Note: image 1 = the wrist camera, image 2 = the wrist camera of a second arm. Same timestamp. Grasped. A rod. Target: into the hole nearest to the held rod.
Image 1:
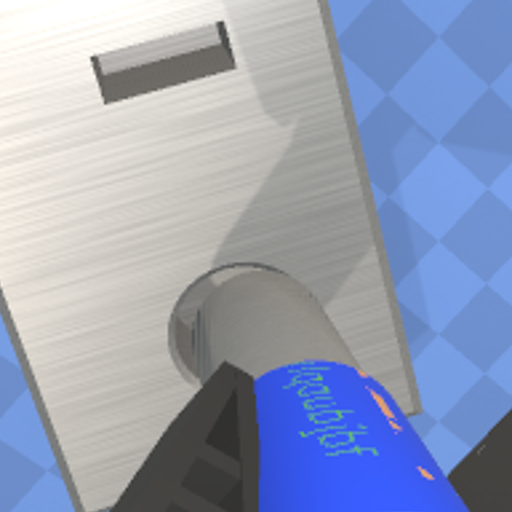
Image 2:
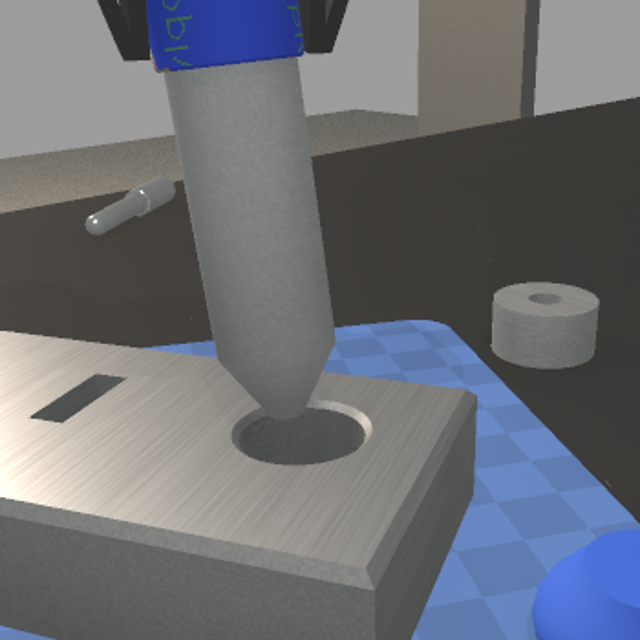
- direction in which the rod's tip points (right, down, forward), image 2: [0.11, 0.93, 0.35]
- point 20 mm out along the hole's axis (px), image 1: (257, 382)
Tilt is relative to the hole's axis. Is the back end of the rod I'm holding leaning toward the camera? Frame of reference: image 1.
Yes.
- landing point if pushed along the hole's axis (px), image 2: (287, 422)
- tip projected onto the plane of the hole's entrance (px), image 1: (249, 309)
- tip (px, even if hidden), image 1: (250, 314)
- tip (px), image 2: (287, 412)
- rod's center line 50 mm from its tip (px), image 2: (243, 142)
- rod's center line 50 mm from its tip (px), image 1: (294, 418)
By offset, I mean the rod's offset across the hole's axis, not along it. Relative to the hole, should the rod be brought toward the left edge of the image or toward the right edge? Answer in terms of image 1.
It should be brought toward the left edge.
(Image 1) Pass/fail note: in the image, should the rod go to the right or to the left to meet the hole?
To the left
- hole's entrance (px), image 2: (302, 429)
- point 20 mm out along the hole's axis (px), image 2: (296, 329)
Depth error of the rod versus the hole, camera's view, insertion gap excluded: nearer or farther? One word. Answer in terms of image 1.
nearer
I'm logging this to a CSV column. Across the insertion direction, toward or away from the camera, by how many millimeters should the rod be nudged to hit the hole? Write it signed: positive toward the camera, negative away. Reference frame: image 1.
-3.8
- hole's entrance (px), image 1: (243, 333)
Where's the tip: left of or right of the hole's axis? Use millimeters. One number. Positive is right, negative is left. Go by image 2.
-2.6
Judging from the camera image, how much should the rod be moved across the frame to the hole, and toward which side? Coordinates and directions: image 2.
2.6 mm toward the right
